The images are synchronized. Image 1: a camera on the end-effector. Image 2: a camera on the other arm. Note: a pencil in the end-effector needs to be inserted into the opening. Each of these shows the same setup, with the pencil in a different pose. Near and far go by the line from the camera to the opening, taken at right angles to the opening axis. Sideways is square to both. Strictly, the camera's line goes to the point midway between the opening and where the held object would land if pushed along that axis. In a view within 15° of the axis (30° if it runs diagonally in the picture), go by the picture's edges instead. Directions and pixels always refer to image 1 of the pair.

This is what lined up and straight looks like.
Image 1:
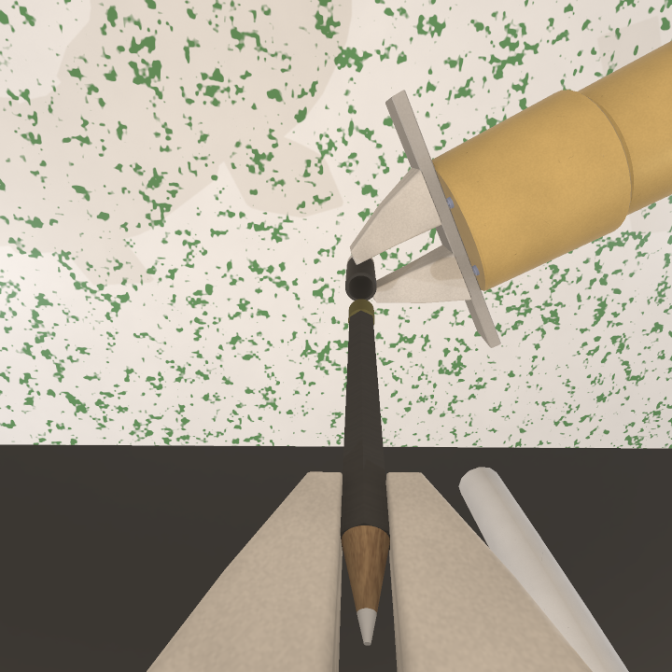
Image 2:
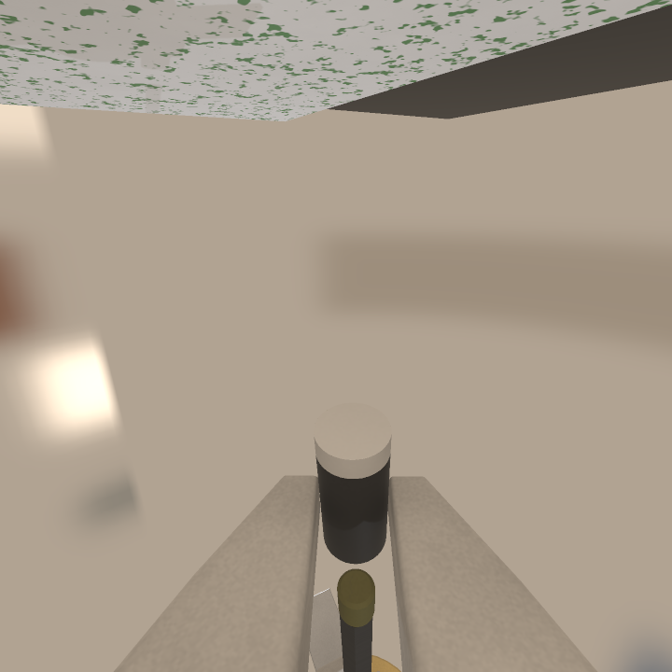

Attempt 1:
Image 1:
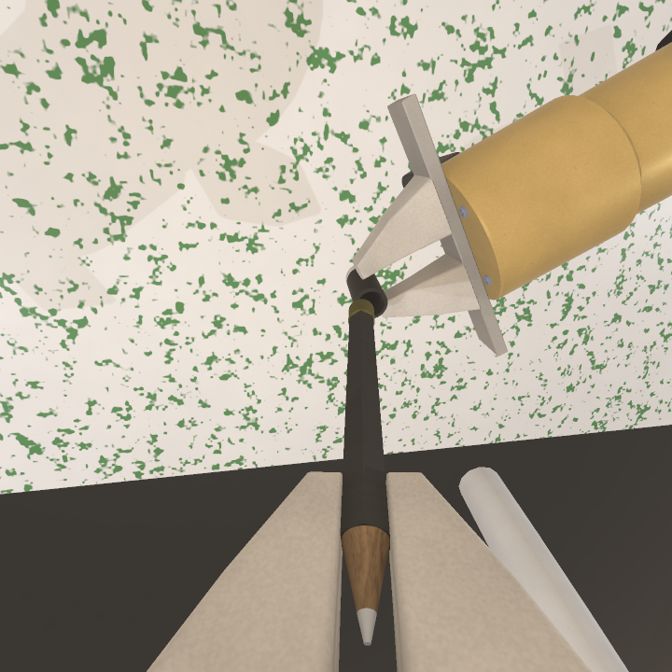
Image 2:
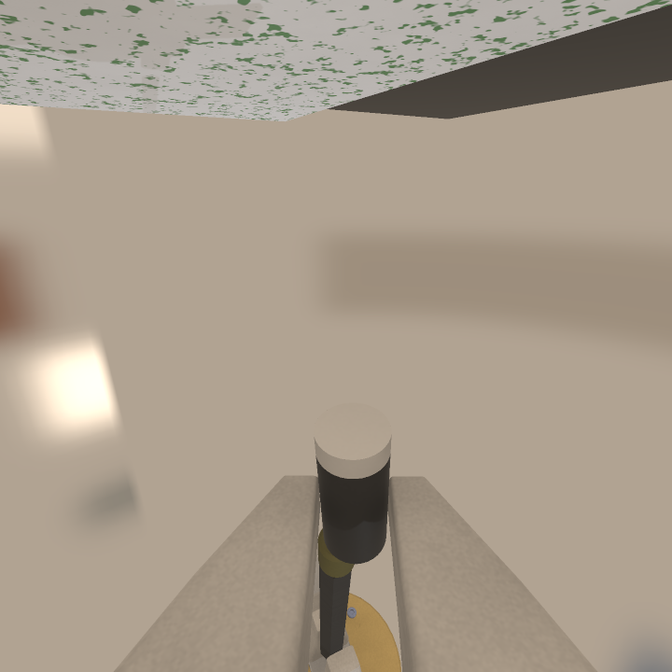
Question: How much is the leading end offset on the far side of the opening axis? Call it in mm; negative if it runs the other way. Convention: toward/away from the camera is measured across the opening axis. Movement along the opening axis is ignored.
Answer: -4.1

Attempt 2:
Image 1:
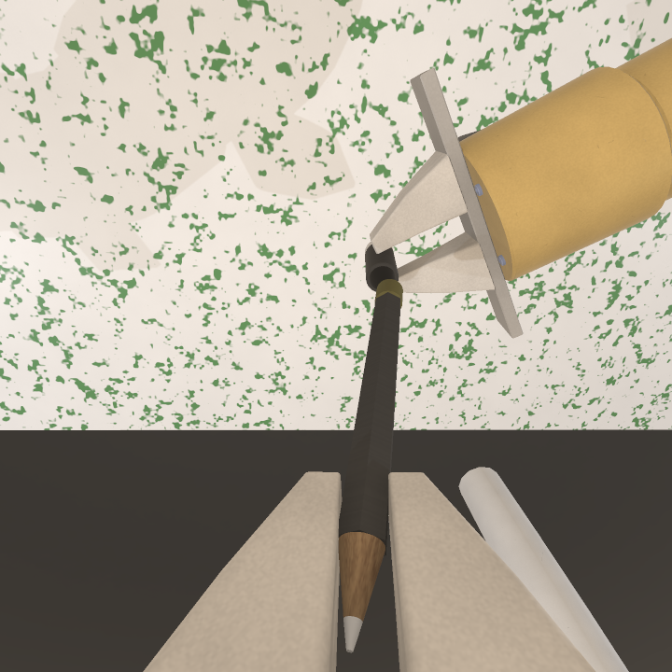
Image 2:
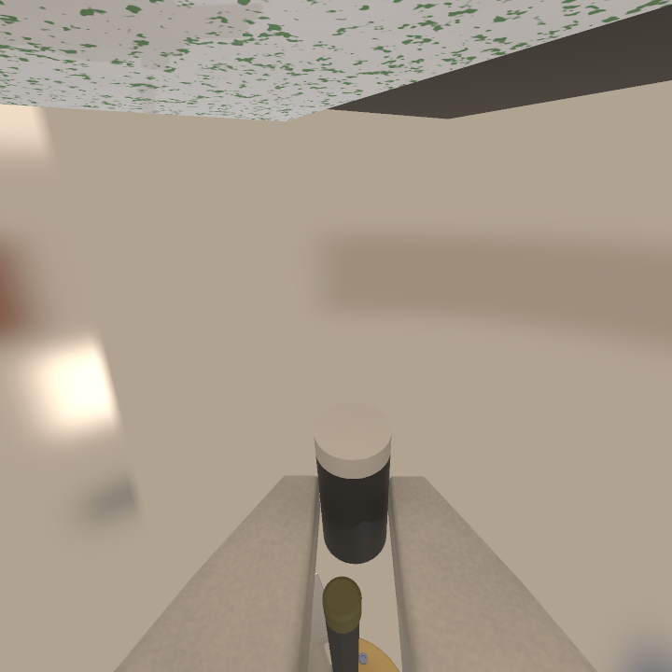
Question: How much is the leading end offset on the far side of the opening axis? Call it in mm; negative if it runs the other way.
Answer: -4.6
